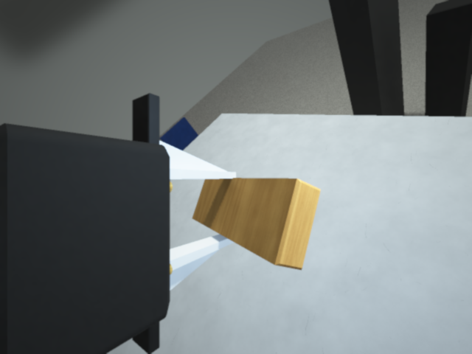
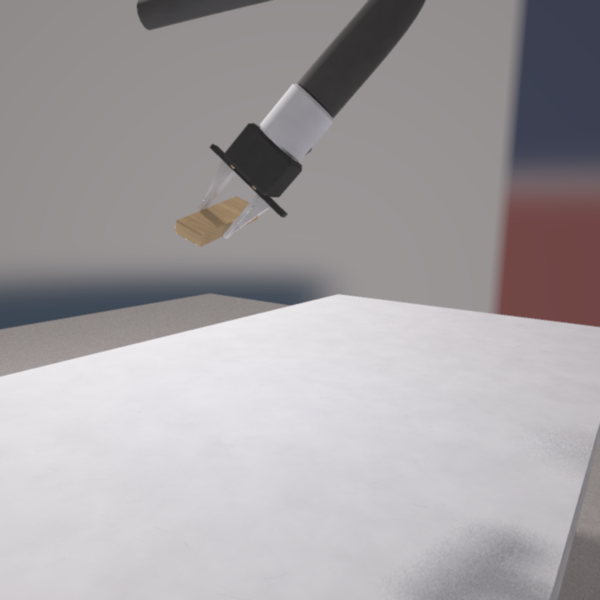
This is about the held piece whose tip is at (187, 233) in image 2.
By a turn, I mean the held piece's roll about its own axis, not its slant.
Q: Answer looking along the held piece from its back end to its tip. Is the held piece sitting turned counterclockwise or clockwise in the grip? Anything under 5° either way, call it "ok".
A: Clockwise
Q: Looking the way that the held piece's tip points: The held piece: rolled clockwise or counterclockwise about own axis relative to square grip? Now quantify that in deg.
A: Clockwise, 19°
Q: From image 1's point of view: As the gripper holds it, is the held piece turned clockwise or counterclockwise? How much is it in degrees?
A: Clockwise, 19°
